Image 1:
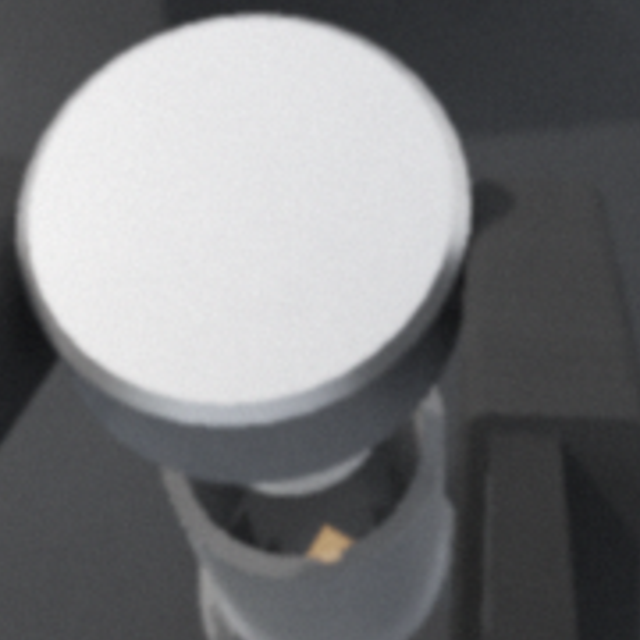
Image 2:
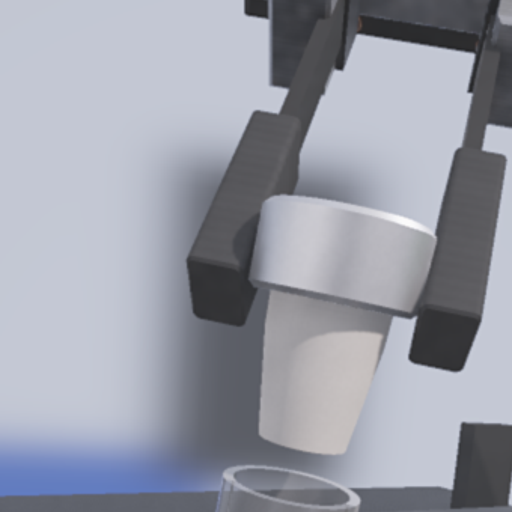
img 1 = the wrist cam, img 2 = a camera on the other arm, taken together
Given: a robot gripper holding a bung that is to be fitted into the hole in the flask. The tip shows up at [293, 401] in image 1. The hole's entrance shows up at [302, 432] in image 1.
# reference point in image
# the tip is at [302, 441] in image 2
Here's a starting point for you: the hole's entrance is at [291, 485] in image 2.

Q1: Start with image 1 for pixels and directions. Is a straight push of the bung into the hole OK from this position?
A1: Yes. It's lined up and straight, so push it straight in.
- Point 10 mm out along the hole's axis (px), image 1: [293, 392]
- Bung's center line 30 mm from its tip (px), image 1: [255, 249]
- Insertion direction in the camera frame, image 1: [-0.01, 0.55, 0.84]
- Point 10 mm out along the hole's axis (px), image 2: [303, 431]
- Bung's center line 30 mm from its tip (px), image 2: [340, 265]
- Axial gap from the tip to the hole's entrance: 8.1 mm
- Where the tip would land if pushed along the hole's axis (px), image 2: [292, 486]
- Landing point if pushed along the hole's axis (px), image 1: [300, 432]
